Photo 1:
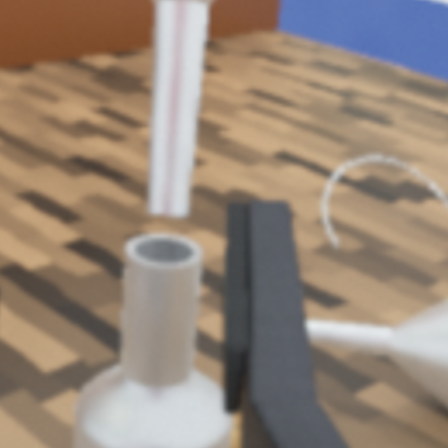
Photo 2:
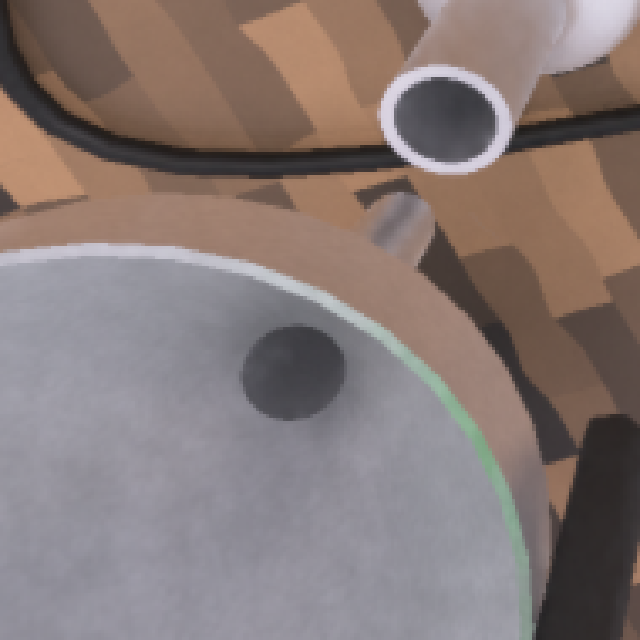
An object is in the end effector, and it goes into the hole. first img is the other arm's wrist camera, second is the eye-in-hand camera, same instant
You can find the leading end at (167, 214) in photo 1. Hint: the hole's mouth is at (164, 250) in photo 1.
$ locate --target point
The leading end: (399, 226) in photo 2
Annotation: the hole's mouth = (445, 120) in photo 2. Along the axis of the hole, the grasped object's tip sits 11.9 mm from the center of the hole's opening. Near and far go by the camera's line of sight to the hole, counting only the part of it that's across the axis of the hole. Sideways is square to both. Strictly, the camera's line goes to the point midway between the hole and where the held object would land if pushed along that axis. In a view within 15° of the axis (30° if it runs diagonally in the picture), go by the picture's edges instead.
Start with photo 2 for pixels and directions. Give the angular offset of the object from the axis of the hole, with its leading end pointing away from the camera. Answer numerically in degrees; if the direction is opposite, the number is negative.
21

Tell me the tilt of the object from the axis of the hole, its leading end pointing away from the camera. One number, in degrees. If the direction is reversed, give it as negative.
21
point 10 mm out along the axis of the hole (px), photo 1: (166, 208)
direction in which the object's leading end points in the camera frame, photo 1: [-0.07, 0.99, 0.12]
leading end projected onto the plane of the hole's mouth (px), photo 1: (164, 266)

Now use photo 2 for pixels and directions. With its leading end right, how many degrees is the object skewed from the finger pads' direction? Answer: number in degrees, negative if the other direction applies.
-10
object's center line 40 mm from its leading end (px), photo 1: (180, 14)
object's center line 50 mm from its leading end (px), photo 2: (264, 413)

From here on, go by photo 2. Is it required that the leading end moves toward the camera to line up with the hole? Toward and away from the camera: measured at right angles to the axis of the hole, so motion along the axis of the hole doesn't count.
yes

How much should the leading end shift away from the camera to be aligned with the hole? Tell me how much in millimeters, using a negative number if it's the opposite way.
-7.7
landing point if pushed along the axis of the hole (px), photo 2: (431, 168)
